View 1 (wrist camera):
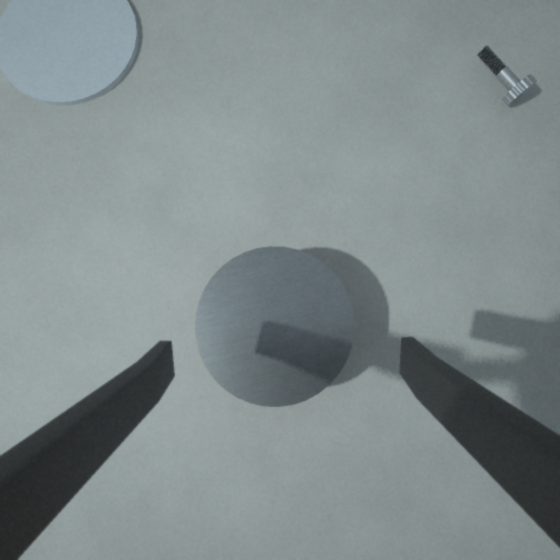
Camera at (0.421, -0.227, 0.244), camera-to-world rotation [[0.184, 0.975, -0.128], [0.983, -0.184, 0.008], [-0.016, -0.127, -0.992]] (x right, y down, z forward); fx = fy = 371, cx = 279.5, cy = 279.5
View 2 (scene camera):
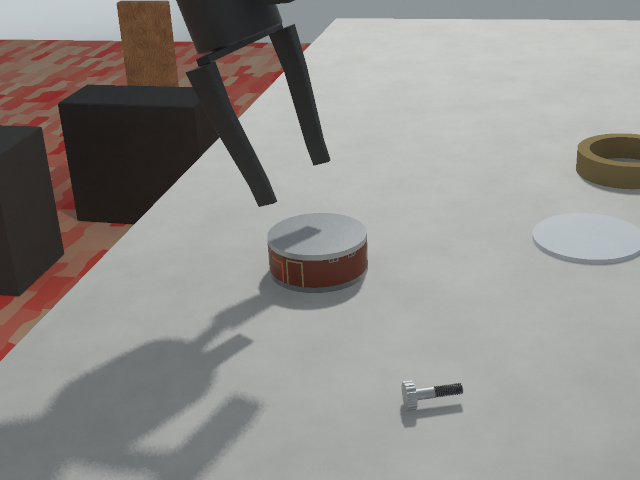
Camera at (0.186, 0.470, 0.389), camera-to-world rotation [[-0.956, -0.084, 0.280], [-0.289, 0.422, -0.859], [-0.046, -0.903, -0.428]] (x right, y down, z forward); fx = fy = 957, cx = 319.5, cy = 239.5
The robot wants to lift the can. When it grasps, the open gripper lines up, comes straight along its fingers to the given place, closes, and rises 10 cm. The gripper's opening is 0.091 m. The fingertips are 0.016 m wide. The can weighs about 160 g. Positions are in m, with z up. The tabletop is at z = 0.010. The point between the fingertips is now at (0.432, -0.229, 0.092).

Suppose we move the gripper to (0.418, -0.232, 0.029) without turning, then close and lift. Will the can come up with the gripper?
Yes.
